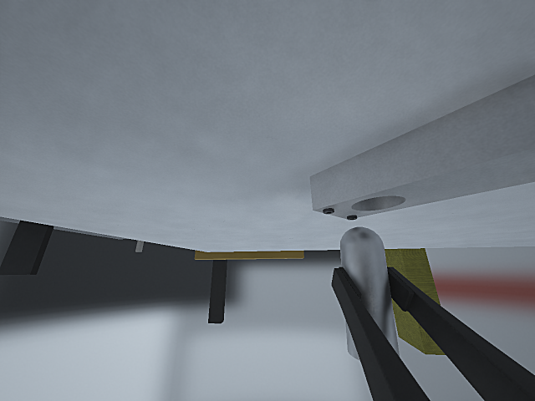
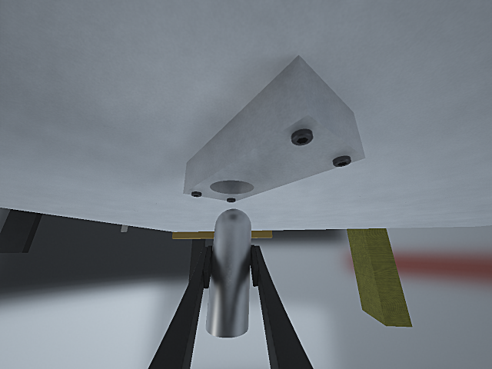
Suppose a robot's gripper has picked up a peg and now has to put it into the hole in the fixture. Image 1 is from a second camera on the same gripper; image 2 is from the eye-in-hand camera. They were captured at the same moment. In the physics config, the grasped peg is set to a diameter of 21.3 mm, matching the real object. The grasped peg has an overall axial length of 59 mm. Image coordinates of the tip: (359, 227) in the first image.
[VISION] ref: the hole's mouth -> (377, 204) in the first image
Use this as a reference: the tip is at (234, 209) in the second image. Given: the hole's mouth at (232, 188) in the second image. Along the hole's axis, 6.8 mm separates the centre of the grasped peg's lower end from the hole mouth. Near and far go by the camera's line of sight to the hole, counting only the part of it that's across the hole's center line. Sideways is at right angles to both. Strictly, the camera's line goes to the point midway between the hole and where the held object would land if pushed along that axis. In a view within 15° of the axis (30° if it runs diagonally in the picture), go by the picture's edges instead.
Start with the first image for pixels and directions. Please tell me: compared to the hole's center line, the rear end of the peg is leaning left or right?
left
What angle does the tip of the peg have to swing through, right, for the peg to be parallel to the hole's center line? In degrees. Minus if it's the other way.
-3
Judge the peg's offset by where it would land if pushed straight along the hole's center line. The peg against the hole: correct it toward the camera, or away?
toward the camera
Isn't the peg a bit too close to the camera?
No
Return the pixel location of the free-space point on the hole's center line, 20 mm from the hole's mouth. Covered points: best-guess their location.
(386, 248)
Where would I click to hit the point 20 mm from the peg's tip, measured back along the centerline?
(363, 265)
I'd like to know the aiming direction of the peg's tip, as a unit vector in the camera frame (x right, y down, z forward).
[0.04, -0.95, 0.30]
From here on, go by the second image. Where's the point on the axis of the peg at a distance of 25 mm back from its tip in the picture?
(231, 253)
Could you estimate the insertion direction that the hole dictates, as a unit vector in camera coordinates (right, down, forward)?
[-0.01, -0.94, 0.33]
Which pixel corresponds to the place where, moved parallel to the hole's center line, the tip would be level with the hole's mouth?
(234, 198)
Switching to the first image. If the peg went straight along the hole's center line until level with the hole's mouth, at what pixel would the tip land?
(357, 215)
